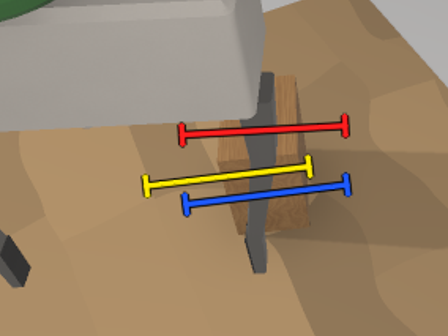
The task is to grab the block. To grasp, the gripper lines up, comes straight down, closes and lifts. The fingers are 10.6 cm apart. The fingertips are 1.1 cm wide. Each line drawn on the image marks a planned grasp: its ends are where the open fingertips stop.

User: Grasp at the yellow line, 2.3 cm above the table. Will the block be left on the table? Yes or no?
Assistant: No
